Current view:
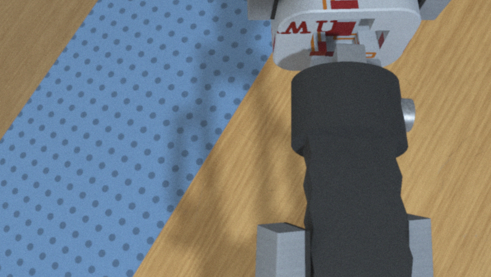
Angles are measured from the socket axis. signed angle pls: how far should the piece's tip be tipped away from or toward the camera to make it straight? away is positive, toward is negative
-10°
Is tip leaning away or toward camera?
away
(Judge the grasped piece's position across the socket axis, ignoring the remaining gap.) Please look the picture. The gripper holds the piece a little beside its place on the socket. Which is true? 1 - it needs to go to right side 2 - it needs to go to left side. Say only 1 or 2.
1
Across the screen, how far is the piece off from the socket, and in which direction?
2 mm to the left
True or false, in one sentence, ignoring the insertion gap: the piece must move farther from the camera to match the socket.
True, it must move farther from the camera.
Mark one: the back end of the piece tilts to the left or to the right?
left
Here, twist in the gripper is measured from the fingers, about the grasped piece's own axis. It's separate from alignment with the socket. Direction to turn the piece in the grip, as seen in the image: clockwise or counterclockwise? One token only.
clockwise
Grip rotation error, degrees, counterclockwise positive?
+19°
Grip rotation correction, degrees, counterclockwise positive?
-19°
